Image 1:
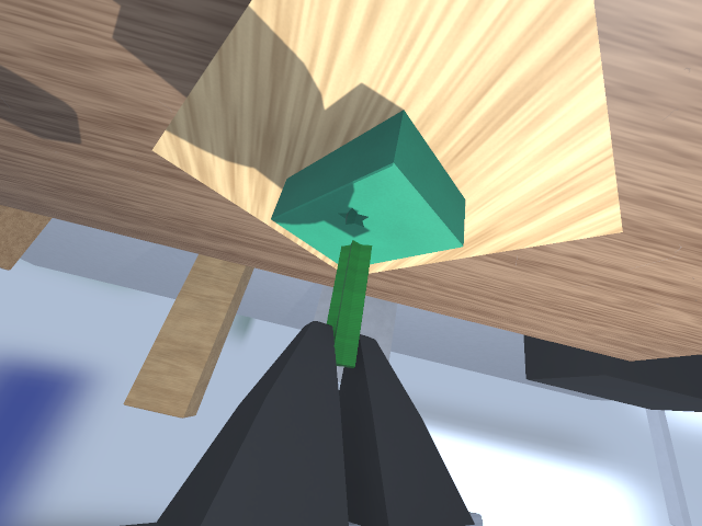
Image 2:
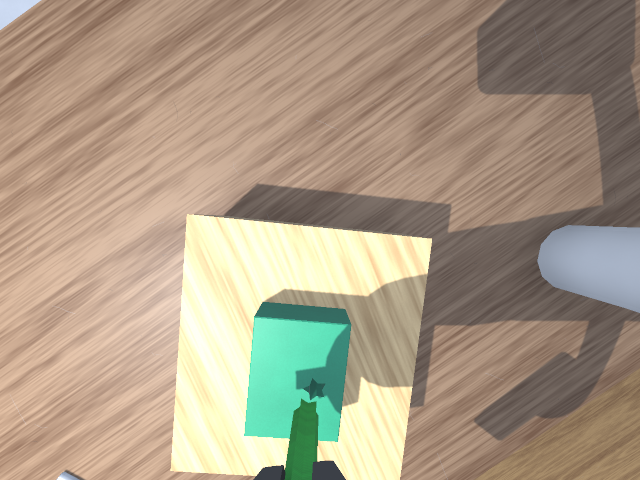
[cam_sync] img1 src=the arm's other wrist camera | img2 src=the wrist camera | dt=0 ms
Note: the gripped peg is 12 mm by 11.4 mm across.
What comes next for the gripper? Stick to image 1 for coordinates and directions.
Tilt the gripped peg's rear end 3 degrees to the left, pivoting on its tip. Turn it 13 degrees clockwise, as seen from its rear end. Move the gripped peg 4.3 mm to the left and 1.1 mm nearer to the camera. Then push it straight in.
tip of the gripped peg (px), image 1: [358, 248]
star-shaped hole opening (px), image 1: [353, 218]
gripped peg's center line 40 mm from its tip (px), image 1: [339, 359]
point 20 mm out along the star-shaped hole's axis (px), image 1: [342, 263]
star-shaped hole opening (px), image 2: [315, 389]
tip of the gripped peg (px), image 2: [306, 409]
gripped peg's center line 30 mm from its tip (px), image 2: [301, 471]
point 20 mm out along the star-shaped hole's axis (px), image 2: [315, 418]
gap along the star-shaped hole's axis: 11.9 mm
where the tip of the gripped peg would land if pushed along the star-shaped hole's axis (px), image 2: [307, 392]
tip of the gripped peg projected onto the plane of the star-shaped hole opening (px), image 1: [364, 222]
